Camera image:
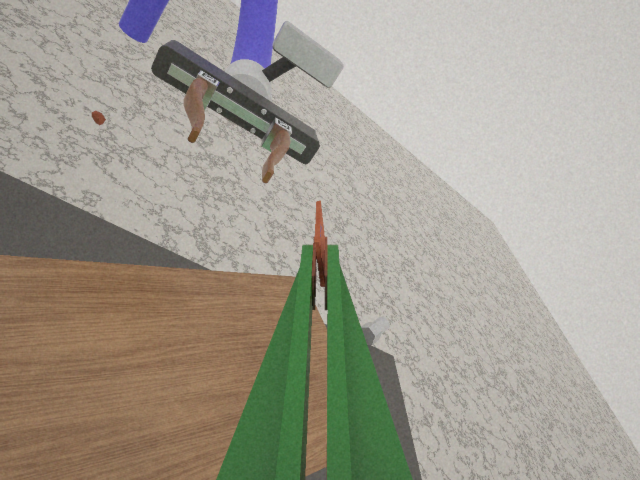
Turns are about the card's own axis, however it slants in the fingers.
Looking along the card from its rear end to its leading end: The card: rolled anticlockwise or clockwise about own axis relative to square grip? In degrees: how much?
5.3° anticlockwise

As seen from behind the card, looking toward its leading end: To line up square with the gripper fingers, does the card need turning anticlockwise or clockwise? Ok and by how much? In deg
5.3° clockwise
